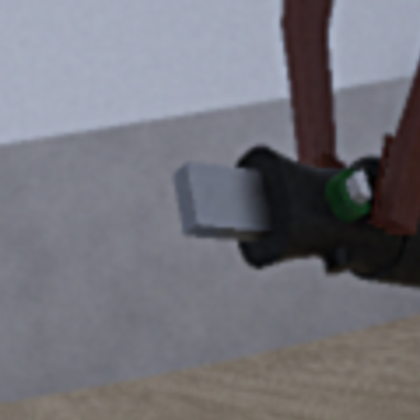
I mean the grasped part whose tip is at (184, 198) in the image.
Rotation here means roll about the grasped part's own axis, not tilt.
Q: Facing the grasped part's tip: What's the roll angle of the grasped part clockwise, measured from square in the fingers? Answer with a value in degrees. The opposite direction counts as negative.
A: -18
